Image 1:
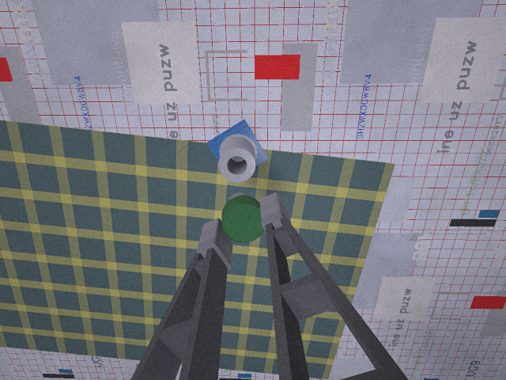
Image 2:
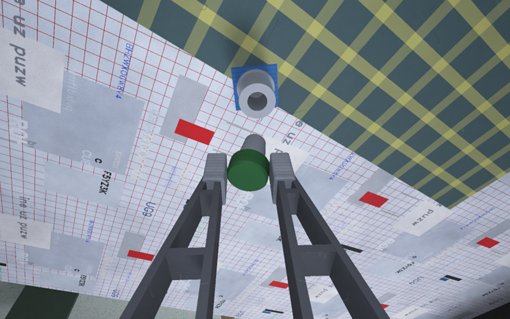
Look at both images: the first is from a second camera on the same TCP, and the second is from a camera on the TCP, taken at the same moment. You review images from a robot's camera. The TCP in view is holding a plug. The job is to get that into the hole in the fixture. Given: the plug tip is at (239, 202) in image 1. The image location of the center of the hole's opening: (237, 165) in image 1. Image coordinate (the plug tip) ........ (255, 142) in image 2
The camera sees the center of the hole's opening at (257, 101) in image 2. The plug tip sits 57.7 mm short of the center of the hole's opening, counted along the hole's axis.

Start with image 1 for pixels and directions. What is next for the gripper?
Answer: Tilt the plug's rear end 5° left and 11° away from the camera, pivoting on its leading end. Move the plug 3.3 mm left and 2.2 mm away from the camera. Then slide it straight in.
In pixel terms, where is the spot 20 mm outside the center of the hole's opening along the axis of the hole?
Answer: (235, 176)
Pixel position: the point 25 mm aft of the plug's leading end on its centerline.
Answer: (244, 221)
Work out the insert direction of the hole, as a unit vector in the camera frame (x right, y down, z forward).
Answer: [-0.02, -0.45, 0.89]
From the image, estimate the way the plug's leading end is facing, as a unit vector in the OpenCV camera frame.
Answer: [-0.13, -0.27, 0.95]
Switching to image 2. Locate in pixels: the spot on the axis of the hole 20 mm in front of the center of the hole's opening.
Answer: (258, 113)
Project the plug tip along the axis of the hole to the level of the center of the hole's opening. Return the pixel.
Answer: (251, 101)
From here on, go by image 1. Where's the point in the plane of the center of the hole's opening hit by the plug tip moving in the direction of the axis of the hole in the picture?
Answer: (241, 163)
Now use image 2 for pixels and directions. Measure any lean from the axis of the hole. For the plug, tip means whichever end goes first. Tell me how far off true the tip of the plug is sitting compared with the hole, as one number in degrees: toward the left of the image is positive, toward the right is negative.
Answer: -11°
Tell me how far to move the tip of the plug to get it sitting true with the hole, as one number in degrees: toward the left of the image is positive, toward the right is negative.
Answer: 11°
